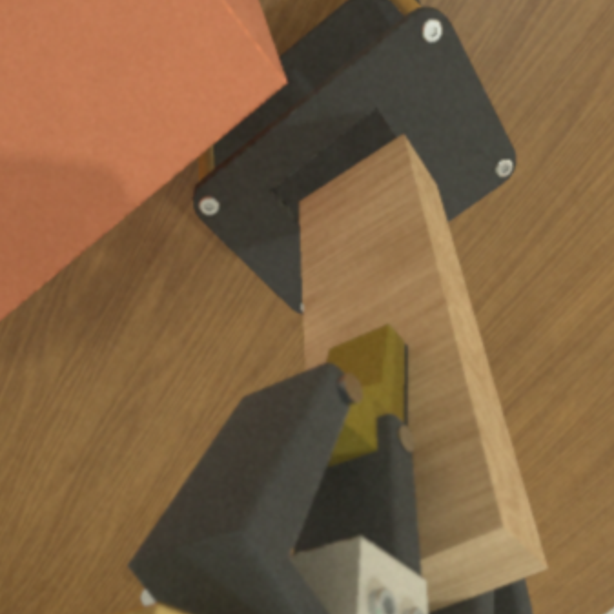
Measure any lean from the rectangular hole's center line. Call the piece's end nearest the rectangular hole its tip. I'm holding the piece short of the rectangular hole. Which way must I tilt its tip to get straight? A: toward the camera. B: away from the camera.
B
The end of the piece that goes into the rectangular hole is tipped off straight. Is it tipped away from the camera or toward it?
toward
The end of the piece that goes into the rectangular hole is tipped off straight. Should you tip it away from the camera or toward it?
away
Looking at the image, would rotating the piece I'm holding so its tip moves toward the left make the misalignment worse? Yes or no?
No
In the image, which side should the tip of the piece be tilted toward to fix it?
Left
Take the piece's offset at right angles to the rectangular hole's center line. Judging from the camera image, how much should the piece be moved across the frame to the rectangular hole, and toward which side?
5.0 mm toward the left
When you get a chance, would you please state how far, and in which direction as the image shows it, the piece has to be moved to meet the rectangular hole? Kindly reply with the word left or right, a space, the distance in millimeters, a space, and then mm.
left 5.0 mm
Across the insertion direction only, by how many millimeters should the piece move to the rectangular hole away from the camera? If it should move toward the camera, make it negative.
+1.0 mm
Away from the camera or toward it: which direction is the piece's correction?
Away from the camera.
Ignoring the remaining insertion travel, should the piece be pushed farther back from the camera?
Yes.
